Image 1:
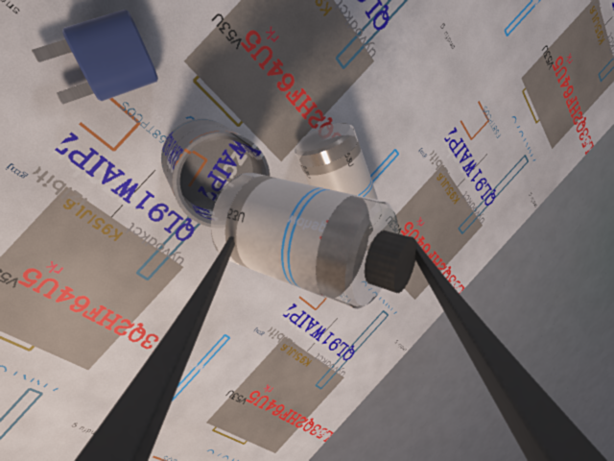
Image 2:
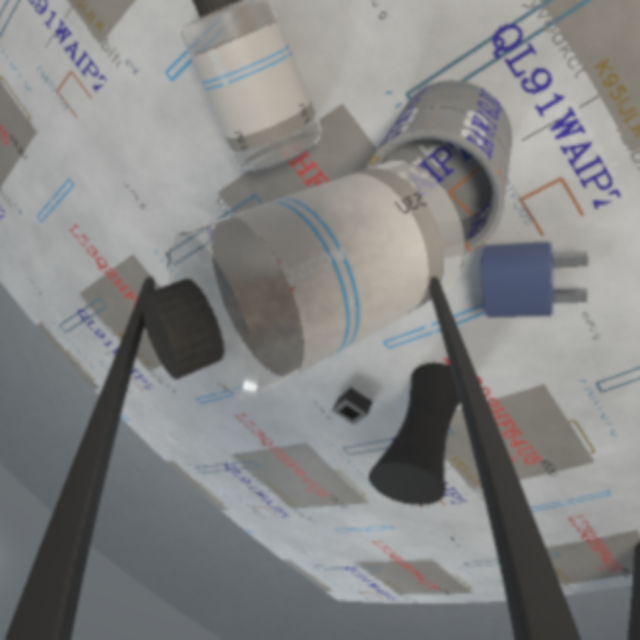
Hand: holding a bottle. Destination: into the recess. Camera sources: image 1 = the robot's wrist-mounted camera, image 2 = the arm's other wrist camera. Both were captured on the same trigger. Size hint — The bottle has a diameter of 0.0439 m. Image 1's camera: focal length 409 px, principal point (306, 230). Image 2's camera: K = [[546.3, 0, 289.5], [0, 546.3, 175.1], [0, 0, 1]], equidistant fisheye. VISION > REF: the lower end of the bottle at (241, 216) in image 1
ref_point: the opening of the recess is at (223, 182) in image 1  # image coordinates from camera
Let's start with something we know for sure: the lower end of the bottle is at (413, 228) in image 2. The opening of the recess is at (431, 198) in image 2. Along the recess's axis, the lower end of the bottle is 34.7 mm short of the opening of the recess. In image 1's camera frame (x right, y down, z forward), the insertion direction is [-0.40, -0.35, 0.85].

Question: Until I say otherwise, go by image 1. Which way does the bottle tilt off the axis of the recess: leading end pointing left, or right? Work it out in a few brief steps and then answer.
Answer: Leading end at (241, 216)
50 mm back along its center line: (329, 242)
If it were straight, that would be at (276, 258)
The difference has a component of 60.6 px right
At about 2.32 px/mm, that's 60.6 / 2.32 = 26.1 mm
Its tail end leans asin(26.1 / 50) = 31° that way, so its leading end points left
Final answer: Left
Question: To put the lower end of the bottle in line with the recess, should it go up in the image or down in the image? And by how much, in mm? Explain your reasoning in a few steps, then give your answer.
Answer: Leading end at (241, 216), recess at (223, 182)
Gap along the axis ≈ 34.7 mm
Pushed straight in, it lands at (225, 197)
Its miss has a component of 15.0 px down in the image
Scale that way ≈ 1.75 px/mm
Offset = 15.0 / 1.75 = 8.6 mm
Final answer: Up, 8.6 mm
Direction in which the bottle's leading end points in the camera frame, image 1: [-0.82, -0.24, 0.52]
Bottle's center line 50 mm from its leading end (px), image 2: (278, 288)
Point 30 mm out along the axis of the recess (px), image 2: (414, 242)
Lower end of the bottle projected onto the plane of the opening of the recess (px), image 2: (434, 177)
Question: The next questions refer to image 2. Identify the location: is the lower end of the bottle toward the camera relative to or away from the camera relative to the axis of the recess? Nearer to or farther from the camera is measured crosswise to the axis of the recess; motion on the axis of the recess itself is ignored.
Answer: Toward
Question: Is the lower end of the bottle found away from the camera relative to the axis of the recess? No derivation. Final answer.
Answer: No
